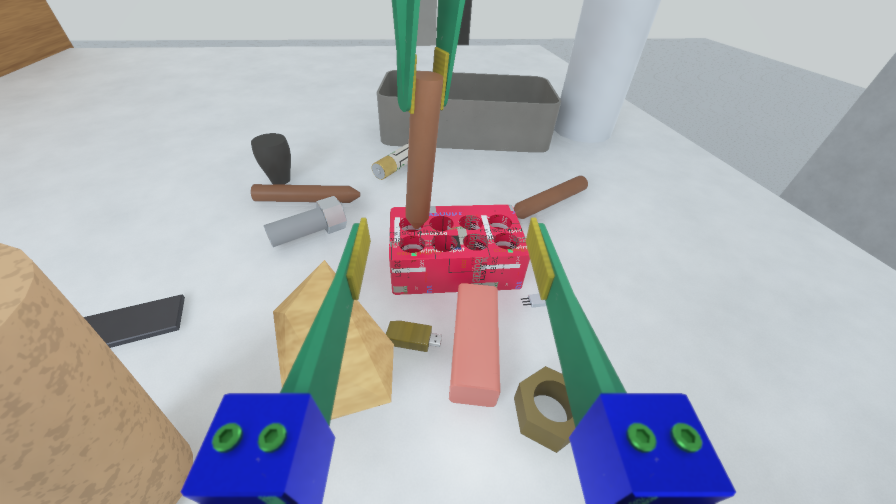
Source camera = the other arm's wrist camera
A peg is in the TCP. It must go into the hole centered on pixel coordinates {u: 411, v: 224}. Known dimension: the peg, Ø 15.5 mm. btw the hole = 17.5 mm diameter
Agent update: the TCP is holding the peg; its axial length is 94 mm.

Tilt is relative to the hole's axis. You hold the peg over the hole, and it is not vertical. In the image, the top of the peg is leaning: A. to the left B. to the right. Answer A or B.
B
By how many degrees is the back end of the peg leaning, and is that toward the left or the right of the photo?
4°, toward the right.
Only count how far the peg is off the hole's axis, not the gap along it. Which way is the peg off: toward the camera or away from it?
Toward the camera, 13 mm.
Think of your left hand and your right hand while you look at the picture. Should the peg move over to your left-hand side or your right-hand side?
It should move over to the left-hand side.
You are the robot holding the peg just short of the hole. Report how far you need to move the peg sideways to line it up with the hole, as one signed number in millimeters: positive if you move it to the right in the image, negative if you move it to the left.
-3 mm
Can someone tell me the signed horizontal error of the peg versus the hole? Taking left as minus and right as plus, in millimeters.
+3 mm
